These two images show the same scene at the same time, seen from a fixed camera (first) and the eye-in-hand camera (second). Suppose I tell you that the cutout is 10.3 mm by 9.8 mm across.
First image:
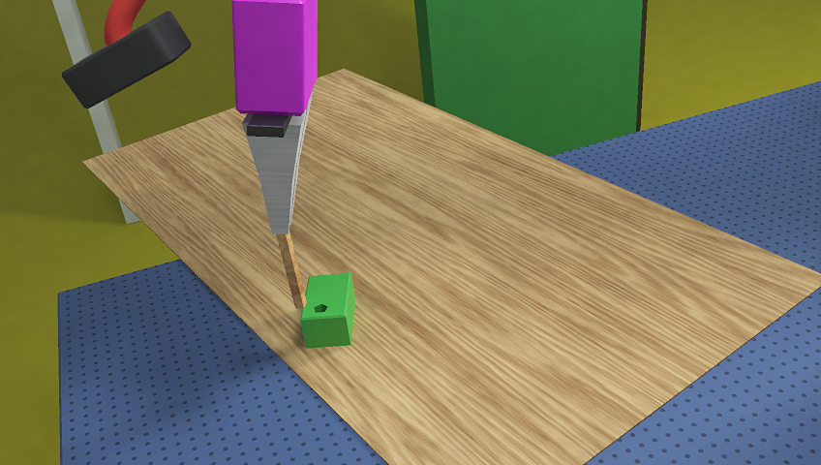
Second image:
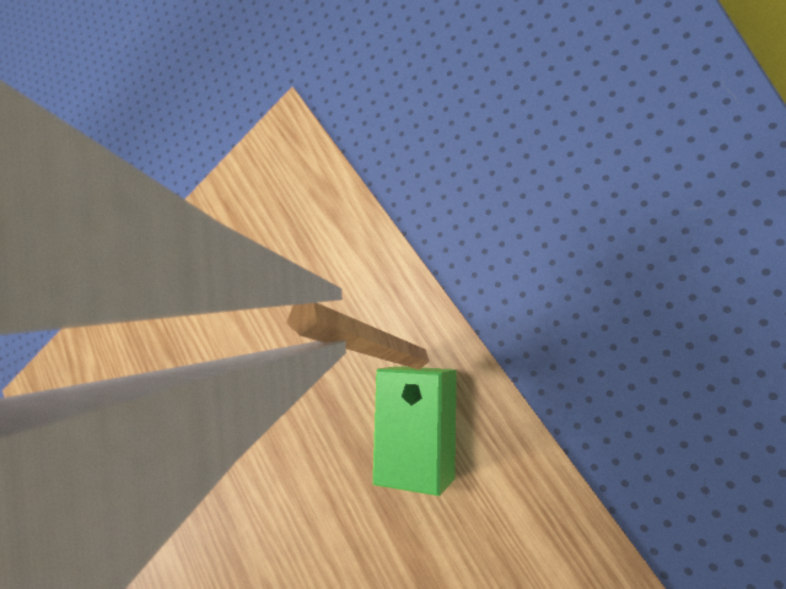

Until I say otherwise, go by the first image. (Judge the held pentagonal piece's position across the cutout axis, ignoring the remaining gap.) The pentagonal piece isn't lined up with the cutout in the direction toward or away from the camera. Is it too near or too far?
Too near

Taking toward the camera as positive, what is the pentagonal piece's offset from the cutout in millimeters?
14 mm

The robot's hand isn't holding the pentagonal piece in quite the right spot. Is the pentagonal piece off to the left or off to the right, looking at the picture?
It's off to the left.

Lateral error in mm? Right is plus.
-13 mm

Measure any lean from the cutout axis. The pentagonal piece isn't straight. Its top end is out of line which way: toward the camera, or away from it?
toward
